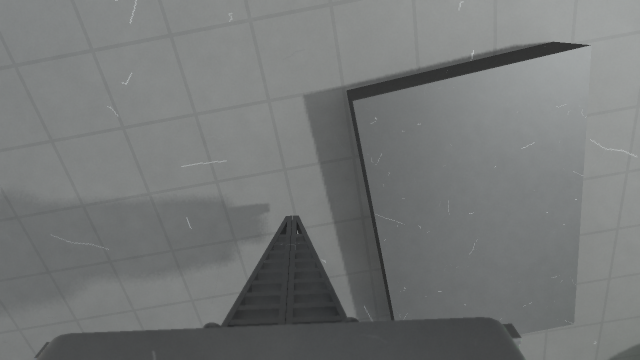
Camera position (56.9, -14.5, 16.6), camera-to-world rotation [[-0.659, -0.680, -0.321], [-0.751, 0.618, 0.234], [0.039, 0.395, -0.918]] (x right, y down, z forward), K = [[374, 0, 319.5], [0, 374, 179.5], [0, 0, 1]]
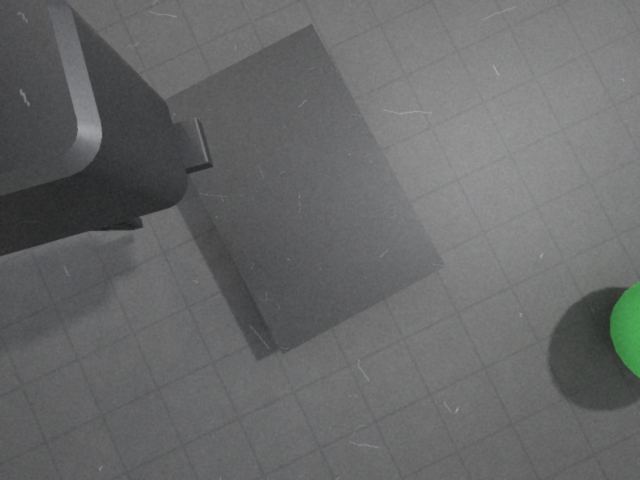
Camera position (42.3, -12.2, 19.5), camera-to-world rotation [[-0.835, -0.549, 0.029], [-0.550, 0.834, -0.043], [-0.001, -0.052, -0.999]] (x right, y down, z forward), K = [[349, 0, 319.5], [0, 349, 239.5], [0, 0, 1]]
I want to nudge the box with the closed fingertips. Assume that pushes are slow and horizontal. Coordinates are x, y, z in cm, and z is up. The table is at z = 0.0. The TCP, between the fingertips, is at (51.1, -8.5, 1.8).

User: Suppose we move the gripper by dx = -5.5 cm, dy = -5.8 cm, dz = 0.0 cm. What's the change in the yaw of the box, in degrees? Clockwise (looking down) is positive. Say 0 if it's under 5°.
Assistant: 0

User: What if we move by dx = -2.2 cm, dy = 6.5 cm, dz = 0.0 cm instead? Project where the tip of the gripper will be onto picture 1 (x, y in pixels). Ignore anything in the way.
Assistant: (227, 323)

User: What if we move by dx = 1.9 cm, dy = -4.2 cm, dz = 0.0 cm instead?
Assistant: (335, 129)

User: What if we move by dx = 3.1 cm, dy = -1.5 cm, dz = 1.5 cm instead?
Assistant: (263, 163)

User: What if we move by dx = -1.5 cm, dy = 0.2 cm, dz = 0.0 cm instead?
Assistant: (311, 243)

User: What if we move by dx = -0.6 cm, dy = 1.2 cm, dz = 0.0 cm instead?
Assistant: (282, 244)

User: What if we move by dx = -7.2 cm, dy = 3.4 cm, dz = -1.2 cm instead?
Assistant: (335, 327)
